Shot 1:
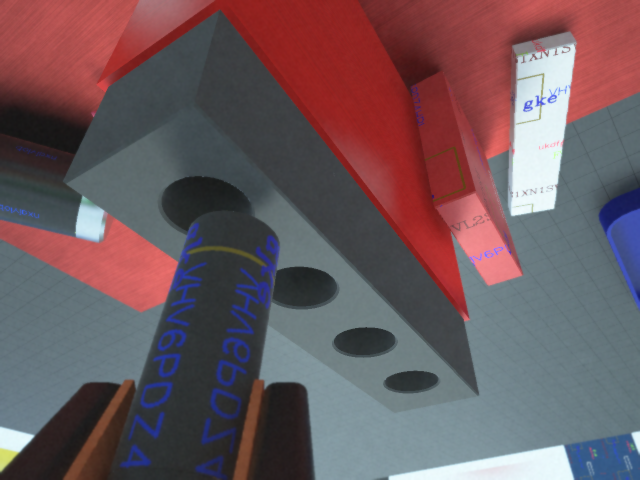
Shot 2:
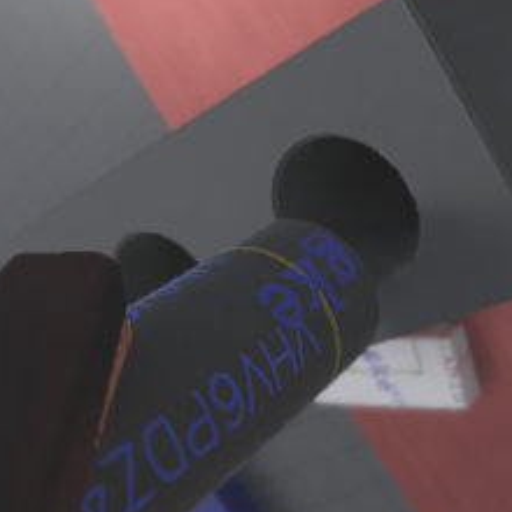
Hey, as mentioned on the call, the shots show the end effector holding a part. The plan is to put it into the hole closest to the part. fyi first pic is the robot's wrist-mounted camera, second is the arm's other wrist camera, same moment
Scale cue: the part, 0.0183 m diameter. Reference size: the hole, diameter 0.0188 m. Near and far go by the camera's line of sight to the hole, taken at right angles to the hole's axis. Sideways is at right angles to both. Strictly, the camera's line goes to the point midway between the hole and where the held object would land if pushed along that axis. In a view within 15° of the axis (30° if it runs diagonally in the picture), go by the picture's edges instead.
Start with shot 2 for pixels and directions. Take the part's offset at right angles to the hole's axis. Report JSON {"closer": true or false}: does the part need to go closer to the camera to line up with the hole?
{"closer": true}

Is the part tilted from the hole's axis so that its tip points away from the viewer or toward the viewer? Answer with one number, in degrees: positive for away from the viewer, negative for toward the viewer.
4

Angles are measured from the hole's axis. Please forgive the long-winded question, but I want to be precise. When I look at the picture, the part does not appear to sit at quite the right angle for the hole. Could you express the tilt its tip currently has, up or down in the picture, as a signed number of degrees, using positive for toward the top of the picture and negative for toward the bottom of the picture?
-2°

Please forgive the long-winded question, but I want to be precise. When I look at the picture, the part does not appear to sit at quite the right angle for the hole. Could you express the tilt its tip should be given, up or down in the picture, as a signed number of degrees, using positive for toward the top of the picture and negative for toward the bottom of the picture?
+2°
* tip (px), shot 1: [235, 240]
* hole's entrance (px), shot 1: [206, 210]
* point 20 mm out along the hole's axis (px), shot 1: [190, 291]
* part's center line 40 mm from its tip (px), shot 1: [184, 448]
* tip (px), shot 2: [307, 294]
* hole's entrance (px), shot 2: [343, 215]
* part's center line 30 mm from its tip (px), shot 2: [133, 424]
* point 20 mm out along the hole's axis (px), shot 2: [242, 293]
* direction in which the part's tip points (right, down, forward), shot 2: [0.50, -0.25, 0.83]
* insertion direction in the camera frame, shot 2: [0.52, -0.31, 0.80]
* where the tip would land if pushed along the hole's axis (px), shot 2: [341, 265]
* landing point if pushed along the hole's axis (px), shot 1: [239, 212]

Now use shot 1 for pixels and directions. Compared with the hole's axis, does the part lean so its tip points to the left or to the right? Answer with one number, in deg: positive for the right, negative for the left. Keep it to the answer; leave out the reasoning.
4

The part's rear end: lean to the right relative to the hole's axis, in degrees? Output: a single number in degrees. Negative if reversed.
-4
